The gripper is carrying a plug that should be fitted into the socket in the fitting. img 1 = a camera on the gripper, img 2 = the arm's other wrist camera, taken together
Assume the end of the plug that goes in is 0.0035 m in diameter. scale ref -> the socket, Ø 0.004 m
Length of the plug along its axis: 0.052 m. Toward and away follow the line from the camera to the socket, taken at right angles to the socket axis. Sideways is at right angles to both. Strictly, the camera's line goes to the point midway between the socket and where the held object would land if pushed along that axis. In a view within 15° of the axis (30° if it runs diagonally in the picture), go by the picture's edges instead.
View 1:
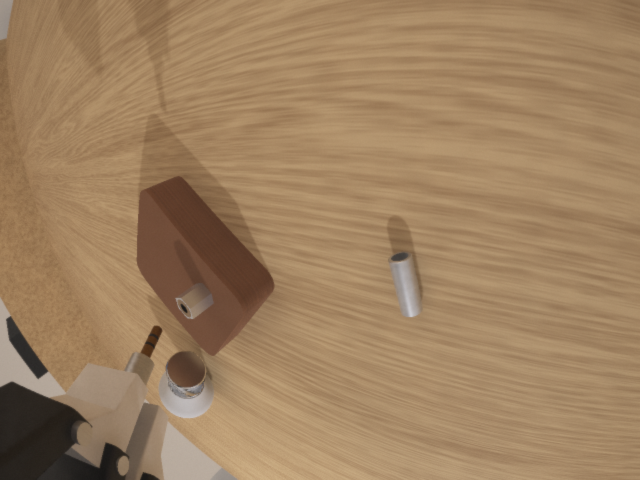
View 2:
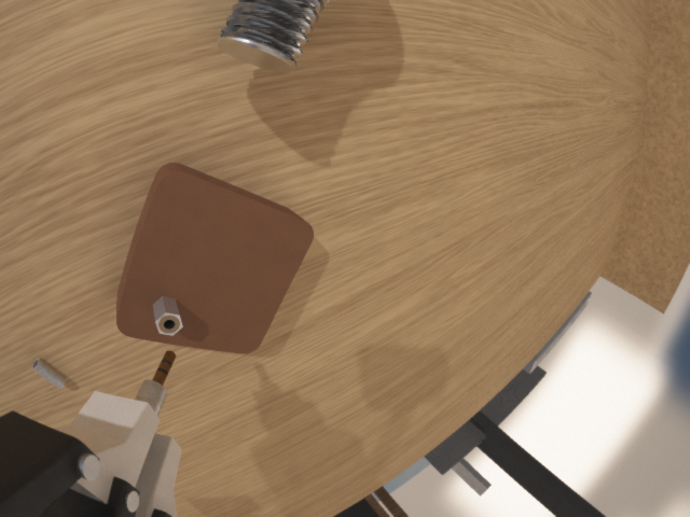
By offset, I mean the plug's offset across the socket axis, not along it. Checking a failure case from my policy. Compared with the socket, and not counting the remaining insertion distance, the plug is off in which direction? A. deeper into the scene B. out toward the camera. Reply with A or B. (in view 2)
A

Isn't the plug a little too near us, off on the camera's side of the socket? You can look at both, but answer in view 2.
No

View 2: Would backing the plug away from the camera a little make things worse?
Yes

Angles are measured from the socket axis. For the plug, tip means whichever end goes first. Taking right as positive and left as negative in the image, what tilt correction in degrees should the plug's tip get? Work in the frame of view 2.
-32°

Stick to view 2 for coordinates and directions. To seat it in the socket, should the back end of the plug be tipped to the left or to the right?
right

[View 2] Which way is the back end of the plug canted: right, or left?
It's canted left.

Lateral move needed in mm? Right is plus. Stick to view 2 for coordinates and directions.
1.4 mm

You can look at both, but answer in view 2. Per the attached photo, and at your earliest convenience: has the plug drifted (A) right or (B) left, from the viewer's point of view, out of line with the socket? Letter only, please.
B

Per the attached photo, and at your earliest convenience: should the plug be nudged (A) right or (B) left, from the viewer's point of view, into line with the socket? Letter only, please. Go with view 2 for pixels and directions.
A
